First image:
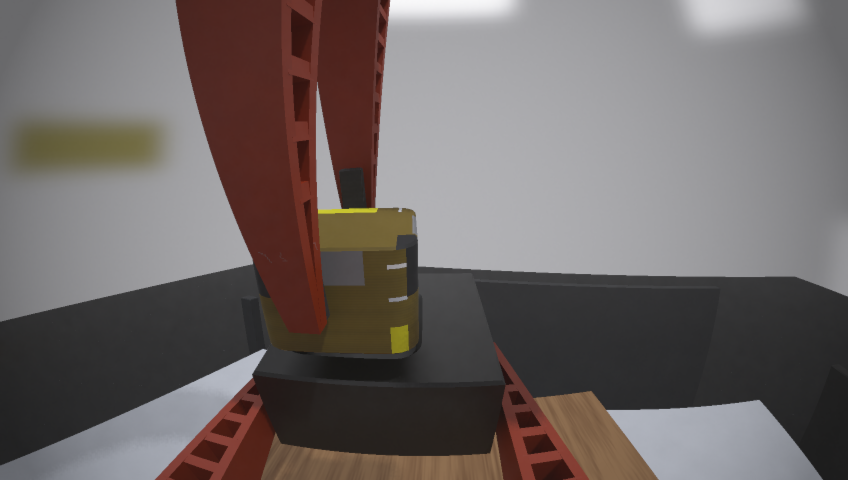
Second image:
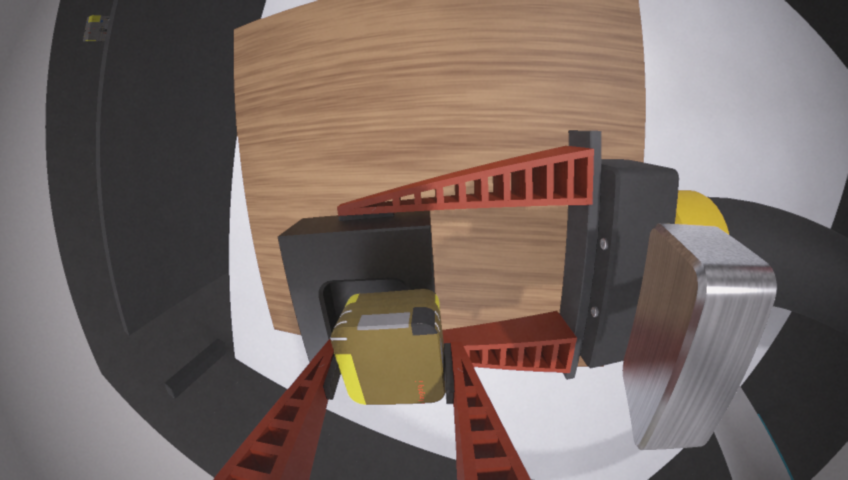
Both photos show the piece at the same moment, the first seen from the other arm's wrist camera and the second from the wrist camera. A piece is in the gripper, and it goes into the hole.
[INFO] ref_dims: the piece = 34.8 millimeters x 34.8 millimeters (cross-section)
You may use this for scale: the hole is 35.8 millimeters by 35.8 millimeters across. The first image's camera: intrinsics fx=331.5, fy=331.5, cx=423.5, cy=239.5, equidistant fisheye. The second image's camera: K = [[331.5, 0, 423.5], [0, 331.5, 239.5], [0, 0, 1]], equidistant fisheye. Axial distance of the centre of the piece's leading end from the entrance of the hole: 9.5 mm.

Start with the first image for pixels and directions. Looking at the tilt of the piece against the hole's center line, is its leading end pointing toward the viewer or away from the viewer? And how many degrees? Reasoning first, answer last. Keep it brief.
Leading end at [350, 314]
20 mm back along its center line: [342, 239]
If it were straight, that would be at [342, 240]
The difference has a component of 0.8 px away from the viewer
At about 1.38 px/mm, that's 0.8 / 1.38 = 0.6 mm
Its tail end leans asin(0.6 / 20) = 2° that way, so its leading end points toward the viewer
Final answer: toward, 2°

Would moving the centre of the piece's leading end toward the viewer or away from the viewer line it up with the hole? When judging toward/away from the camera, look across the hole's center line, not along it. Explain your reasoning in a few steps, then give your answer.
The first image: leading end at [350, 314], hole at [358, 317]
The second image: leading end at [397, 330], hole at [367, 320]
Let g be the gap along the axis, d the offset away from the first image's camera, and s the offset to the right in the first image
s ≈ -2.3 mm
In the first image it looks 1.0 mm out along the axis: 0.85 g + 0.53 d + 0.01 s = 1.0
In the second image it looks 11.9 mm across the axis (right is positive): -0.8 d - 0.6 s = 11.9
Solving: g = 9.4 mm, d = -13.2 mm
Final answer: away

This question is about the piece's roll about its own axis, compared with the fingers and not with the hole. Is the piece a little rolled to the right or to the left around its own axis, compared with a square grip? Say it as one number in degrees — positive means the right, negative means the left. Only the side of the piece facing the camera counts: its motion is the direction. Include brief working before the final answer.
Across its leading end, its midline runs from [289, 312] to [415, 313]
Square in the fingers, that would run from [291, 309] to [415, 317]
So it's rolled about 6° to the right
Final answer: 6

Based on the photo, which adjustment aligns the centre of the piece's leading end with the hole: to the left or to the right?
right

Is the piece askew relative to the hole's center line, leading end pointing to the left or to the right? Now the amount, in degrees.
0°

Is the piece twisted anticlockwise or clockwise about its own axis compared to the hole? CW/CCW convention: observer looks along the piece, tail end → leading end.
anticlockwise

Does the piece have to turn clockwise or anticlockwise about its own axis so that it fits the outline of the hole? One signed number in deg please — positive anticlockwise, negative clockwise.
-2
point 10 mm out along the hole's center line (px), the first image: [355, 288]
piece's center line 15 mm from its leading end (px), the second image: [392, 353]
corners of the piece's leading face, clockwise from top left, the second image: [346, 295], [436, 288], [444, 361], [364, 364]
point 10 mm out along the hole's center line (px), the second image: [363, 334]
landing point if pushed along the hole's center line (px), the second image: [399, 317]
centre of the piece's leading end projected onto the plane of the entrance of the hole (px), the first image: [353, 343]

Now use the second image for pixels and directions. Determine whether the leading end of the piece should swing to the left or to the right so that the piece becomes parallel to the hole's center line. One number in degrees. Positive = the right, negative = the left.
-2
